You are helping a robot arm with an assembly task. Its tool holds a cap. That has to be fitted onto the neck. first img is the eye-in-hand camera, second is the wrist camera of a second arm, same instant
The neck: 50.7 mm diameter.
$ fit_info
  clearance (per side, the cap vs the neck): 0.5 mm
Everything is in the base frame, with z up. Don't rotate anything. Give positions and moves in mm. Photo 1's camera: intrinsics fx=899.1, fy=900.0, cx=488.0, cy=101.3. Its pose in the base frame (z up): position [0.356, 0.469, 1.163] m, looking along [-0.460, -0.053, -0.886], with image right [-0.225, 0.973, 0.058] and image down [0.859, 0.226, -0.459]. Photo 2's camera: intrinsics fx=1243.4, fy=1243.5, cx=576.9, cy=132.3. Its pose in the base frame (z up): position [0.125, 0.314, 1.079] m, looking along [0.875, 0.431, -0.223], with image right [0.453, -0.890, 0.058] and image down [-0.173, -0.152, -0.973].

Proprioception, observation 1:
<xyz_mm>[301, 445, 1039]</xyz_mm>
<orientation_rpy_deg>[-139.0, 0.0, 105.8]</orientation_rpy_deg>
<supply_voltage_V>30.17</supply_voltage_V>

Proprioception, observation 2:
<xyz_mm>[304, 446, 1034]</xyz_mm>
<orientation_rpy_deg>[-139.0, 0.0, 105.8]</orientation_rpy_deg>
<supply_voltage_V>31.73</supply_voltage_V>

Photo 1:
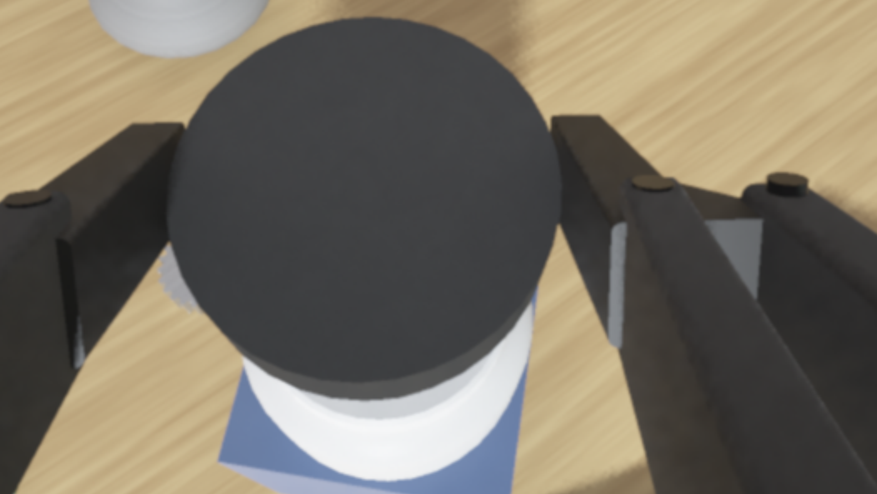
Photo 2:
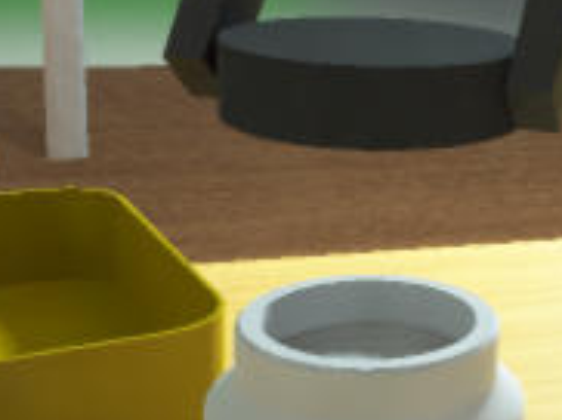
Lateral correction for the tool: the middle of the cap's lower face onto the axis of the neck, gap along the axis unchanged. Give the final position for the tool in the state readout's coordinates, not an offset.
[304, 446, 1034]
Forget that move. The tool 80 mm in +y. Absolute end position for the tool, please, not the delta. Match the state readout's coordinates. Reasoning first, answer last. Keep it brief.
Now at [304, 446, 1034]
Move by [0, 80, 0]
x: 304 + 0 = 304
y: 446 + 80 = 526
z: 1034 + 0 = 1034
Answer: [304, 526, 1034]
